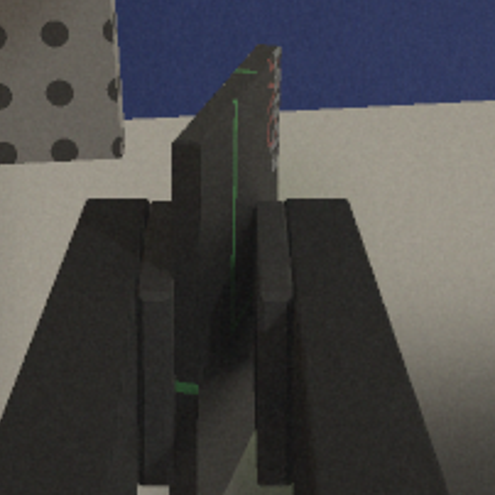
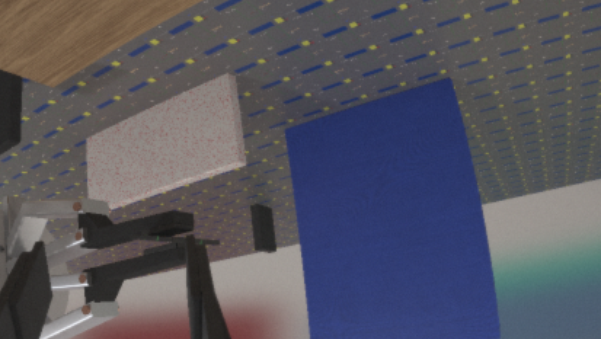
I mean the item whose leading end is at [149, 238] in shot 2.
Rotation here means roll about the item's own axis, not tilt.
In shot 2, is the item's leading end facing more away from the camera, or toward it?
Toward

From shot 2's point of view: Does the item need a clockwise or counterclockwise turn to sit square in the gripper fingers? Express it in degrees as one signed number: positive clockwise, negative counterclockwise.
-15

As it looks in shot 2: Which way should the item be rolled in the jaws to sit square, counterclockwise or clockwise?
Counterclockwise

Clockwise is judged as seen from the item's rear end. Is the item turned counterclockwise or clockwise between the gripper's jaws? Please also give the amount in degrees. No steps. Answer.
Counterclockwise, 15°

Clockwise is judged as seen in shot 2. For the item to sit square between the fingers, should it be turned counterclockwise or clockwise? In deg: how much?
Counterclockwise, 15°
